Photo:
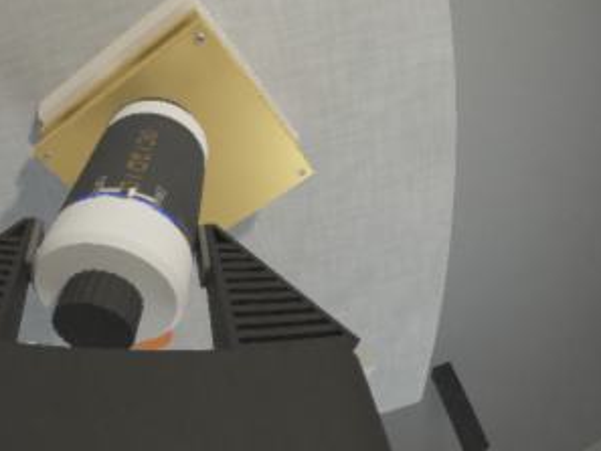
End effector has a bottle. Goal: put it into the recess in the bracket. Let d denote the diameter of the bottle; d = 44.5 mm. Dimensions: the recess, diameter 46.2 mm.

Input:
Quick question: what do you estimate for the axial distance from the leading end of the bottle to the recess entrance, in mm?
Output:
25.3 mm

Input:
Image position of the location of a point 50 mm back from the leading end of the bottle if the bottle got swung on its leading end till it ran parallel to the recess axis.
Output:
[160, 221]

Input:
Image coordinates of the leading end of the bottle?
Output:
[155, 147]

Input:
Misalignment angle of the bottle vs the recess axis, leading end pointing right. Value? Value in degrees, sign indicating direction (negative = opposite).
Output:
11.1

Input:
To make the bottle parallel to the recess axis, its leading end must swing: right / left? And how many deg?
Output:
Left, 11.1 degrees

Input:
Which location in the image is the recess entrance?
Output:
[151, 140]

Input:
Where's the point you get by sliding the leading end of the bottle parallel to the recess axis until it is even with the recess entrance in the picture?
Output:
[153, 120]

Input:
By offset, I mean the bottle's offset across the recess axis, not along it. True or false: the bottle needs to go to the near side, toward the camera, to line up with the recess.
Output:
False

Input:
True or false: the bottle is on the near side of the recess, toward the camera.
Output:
True

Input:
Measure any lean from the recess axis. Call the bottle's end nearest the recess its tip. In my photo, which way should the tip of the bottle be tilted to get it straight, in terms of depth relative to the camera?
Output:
Toward the camera

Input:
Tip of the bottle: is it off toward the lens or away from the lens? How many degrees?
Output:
Away from the lens, 2.0°

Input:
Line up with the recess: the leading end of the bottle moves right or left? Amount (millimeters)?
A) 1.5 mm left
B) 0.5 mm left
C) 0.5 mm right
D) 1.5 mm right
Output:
A

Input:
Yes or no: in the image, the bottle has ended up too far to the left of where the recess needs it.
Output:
No

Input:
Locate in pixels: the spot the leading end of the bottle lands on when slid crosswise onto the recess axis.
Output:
[153, 168]
